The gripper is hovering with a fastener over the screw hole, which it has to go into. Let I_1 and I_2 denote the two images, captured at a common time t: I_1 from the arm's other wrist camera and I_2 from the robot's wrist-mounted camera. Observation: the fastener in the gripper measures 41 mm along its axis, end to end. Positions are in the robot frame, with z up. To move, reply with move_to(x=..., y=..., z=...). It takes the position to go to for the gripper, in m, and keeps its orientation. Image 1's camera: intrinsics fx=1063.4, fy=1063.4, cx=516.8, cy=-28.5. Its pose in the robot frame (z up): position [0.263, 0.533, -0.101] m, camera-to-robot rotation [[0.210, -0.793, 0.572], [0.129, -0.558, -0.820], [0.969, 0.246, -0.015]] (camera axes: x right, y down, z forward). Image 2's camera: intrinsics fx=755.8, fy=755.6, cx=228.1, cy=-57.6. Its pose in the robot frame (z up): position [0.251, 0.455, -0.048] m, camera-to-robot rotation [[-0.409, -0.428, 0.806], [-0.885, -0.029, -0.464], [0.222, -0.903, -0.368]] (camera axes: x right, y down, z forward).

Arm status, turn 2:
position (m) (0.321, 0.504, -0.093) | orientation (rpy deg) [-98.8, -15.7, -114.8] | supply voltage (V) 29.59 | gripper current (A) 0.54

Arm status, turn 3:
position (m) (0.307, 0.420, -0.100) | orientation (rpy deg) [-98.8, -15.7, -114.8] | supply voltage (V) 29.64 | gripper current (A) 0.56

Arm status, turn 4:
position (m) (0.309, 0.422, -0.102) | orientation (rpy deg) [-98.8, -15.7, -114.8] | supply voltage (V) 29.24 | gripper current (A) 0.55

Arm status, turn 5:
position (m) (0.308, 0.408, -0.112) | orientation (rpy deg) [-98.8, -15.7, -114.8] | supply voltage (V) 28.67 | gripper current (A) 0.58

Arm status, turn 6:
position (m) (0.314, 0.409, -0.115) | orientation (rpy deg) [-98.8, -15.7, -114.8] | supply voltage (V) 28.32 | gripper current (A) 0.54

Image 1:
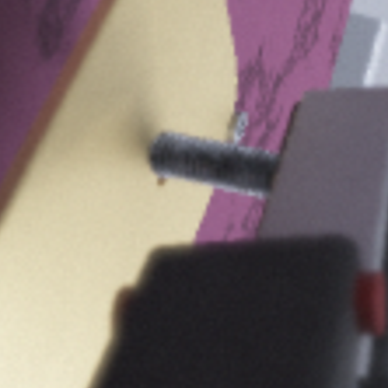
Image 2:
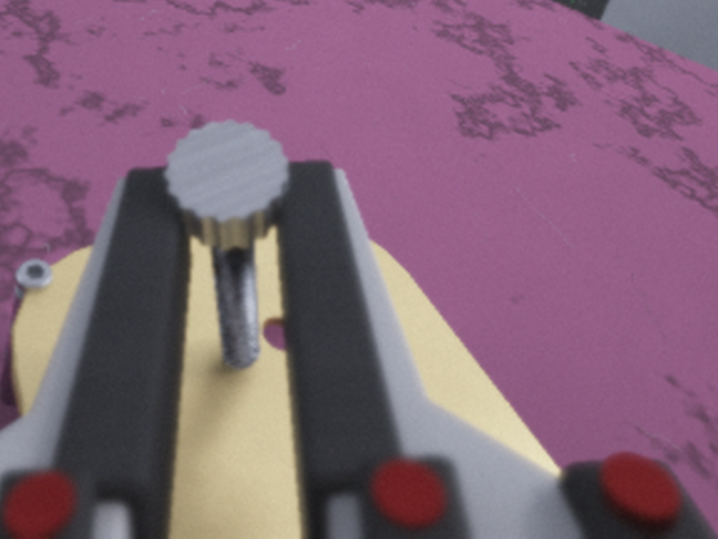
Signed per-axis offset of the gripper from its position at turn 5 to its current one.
(0.006, 0.001, -0.003)
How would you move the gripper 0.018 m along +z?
move_to(x=0.314, y=0.409, z=-0.097)
